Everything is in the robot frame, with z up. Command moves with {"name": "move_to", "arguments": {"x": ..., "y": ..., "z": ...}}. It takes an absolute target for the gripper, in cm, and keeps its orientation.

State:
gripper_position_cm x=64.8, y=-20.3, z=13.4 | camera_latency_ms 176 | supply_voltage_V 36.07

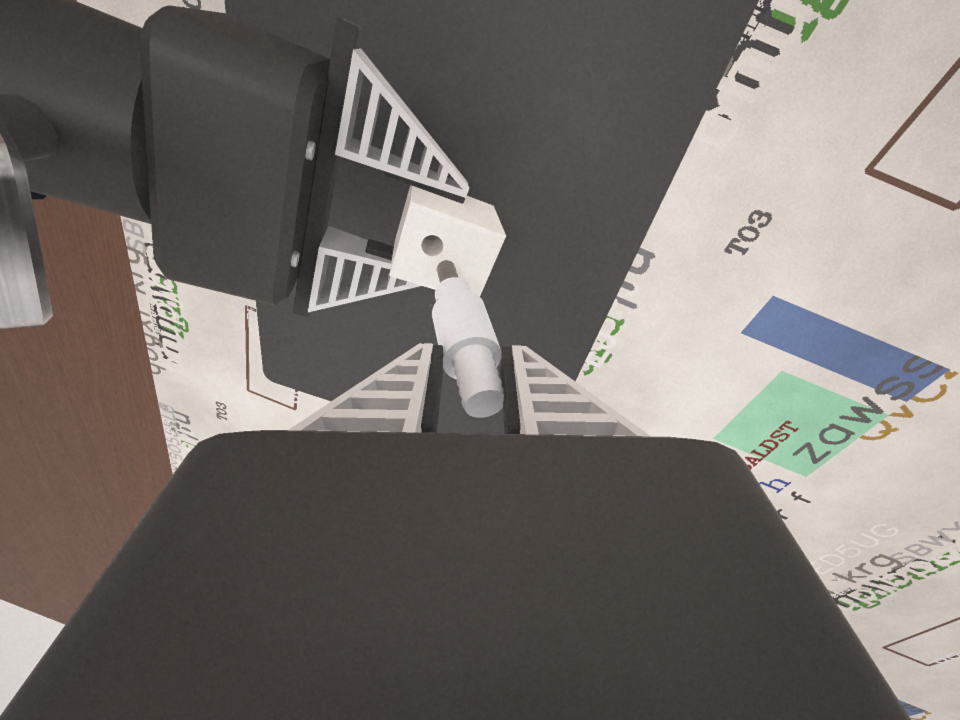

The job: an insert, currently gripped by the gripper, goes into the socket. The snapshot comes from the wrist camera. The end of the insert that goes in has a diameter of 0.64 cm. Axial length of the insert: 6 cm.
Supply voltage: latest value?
36.07 V
